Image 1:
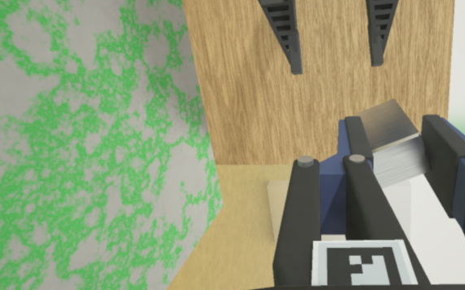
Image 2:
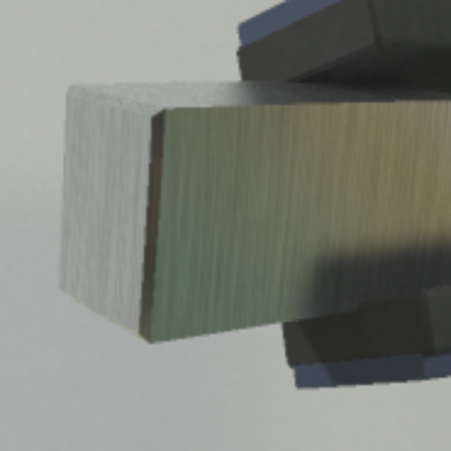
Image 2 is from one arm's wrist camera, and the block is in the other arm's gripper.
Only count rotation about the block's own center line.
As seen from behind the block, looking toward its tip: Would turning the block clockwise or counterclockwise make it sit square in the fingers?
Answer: Clockwise

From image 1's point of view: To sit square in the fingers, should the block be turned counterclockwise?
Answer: No

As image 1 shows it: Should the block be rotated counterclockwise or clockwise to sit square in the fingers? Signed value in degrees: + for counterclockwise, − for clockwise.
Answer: -22

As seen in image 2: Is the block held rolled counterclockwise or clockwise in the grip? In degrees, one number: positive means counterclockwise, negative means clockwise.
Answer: -22
